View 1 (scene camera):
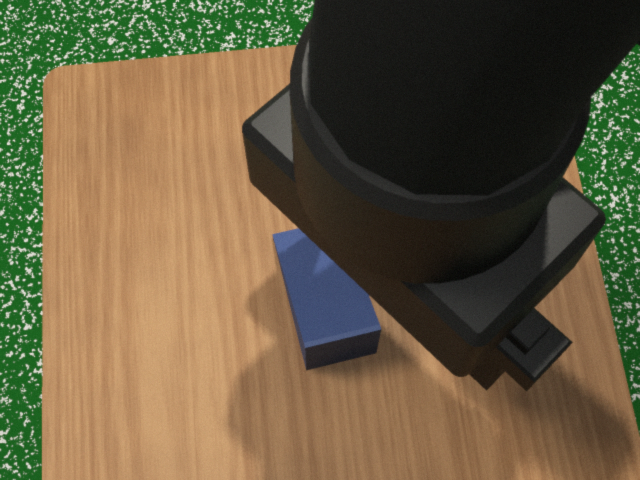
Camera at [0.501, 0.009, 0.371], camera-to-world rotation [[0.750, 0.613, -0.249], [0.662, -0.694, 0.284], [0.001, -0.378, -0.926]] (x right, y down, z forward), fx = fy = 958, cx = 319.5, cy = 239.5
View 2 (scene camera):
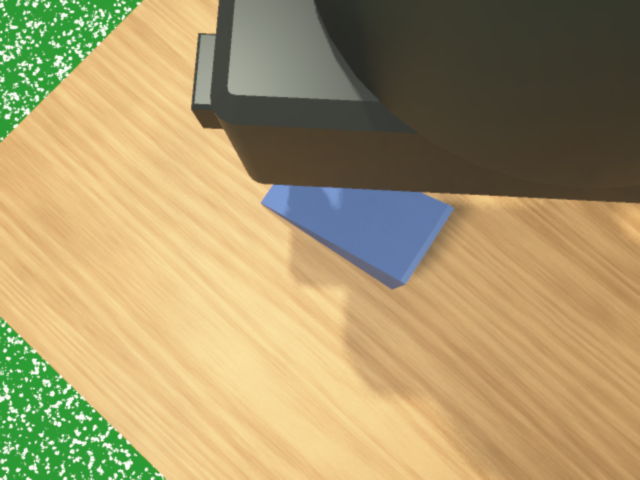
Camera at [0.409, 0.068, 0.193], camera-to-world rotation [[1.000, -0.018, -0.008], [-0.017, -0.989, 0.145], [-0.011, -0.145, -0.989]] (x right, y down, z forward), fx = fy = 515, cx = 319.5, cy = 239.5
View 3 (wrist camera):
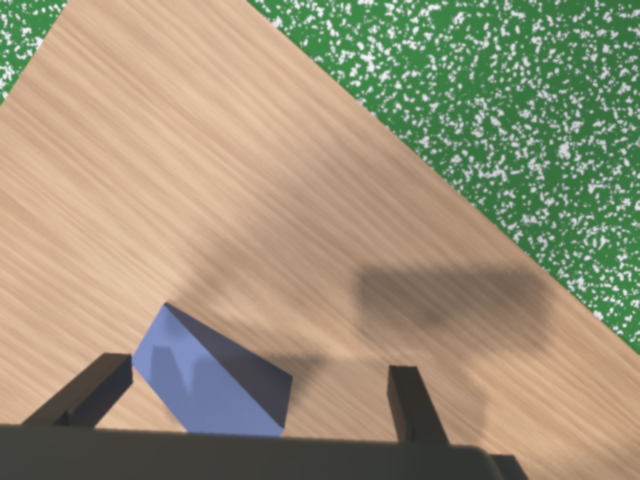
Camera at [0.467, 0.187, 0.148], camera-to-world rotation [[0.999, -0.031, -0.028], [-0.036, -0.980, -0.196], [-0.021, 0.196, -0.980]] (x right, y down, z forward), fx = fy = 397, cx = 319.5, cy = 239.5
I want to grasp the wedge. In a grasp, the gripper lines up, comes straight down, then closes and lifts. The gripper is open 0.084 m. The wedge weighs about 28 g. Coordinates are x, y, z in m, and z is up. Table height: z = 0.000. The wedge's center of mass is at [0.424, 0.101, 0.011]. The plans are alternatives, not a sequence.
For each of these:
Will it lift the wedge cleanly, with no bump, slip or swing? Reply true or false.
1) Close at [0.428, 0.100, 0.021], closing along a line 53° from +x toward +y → true
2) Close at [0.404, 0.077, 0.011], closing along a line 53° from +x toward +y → false
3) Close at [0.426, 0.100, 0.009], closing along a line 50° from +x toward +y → true
